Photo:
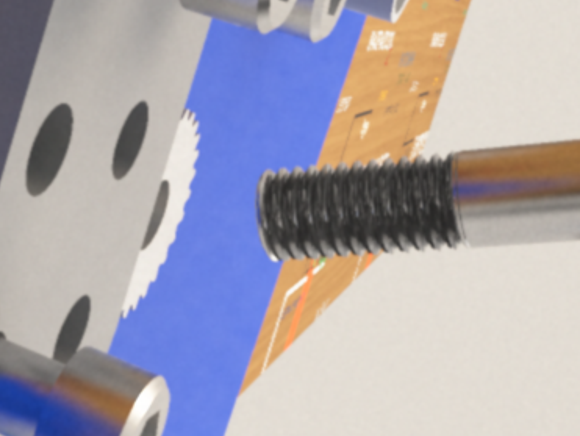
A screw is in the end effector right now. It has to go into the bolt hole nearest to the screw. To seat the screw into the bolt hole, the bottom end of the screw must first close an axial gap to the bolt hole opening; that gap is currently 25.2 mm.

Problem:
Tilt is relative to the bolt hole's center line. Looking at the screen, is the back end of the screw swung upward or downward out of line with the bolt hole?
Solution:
upward
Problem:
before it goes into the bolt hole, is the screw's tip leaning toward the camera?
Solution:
no
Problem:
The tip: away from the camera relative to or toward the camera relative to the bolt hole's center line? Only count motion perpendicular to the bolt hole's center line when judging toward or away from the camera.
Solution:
away
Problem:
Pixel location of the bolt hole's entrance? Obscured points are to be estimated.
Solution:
[49, 149]
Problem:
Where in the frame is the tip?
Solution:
[269, 215]
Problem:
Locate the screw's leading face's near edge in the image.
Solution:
[254, 213]
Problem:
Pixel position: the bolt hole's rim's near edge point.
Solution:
[32, 143]
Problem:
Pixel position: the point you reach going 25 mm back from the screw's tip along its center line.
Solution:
[513, 195]
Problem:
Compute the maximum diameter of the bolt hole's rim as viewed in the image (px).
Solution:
99 px
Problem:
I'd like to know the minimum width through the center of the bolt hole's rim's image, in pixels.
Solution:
35 px
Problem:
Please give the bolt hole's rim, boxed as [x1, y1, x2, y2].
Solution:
[25, 103, 73, 196]
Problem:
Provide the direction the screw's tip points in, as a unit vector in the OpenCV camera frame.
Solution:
[-0.91, 0.12, 0.39]
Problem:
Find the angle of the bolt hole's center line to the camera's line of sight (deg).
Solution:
69°
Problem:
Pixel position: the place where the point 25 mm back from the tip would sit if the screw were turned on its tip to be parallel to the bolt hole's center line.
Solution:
[504, 301]
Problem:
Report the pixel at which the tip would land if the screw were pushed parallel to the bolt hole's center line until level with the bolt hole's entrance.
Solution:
[59, 139]
